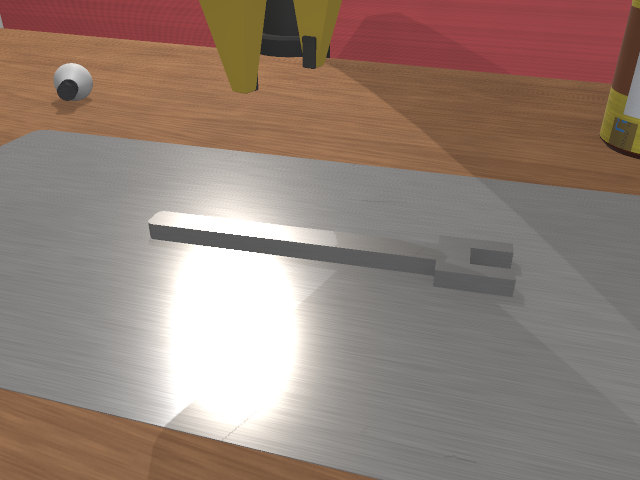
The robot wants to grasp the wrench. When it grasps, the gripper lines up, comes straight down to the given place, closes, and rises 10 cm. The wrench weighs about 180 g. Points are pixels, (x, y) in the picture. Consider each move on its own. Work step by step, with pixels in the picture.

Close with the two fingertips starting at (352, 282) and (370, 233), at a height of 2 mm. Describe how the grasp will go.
Way in: clear.
The fingers overlap it by 6 mm from their tips.
Width at the pads: 13 mm
Once gripped, the pads press on it head-on.
Weight: about 180 g
Center of mass: (338, 247), 11 mm horizontally from the middle of where it's gripped
The pads can hold that.
Answer: It's held firmly, and lifts cleanly.

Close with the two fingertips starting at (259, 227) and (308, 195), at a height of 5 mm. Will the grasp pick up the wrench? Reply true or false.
Way in: a finger hits the wrench at (262, 224).
Answer: false
